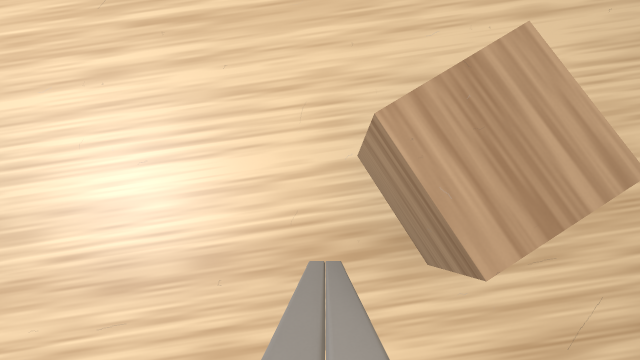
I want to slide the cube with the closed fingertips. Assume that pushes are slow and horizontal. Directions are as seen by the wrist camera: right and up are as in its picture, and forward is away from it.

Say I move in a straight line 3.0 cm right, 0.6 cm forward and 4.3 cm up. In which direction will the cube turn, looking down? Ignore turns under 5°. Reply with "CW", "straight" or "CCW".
CW

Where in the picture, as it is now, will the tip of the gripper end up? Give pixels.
[401, 160]

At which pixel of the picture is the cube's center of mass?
[469, 163]

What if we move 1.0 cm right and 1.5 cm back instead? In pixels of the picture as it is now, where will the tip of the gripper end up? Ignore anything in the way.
[356, 285]

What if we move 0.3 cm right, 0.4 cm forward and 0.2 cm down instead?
[334, 276]
